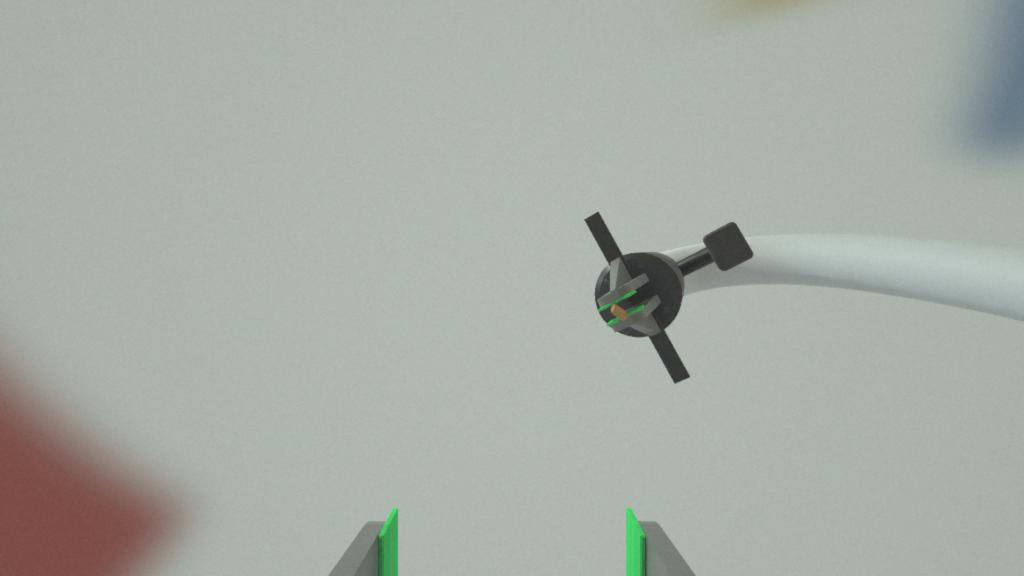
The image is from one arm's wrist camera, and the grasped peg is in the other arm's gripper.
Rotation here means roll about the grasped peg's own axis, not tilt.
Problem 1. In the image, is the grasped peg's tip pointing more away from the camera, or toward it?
toward

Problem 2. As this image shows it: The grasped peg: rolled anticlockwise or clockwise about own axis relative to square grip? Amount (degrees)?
26° anticlockwise

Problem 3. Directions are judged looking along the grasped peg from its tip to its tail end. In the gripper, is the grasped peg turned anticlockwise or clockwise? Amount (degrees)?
26° anticlockwise
